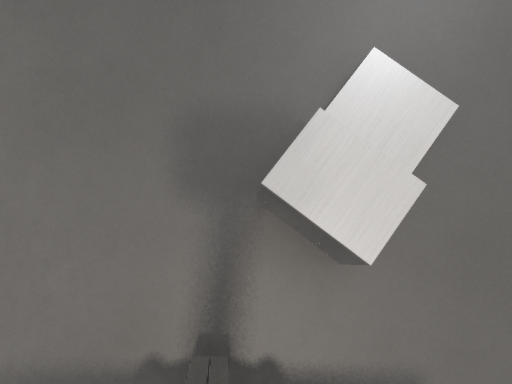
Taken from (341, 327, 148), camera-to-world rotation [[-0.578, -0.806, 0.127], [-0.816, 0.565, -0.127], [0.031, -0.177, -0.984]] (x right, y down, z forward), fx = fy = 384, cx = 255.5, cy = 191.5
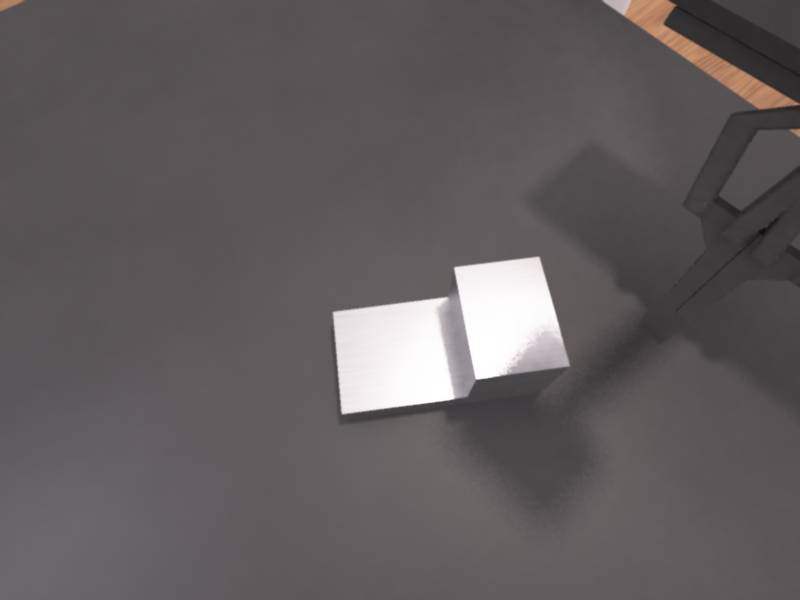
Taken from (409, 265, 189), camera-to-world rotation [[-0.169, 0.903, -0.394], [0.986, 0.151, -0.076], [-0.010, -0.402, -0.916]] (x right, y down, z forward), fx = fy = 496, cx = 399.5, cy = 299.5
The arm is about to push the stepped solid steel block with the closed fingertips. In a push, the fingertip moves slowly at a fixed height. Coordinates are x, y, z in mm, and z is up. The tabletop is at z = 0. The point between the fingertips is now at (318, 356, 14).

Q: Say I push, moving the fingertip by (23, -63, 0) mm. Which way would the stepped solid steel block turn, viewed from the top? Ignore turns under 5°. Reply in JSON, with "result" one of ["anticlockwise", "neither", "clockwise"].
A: {"result": "neither"}
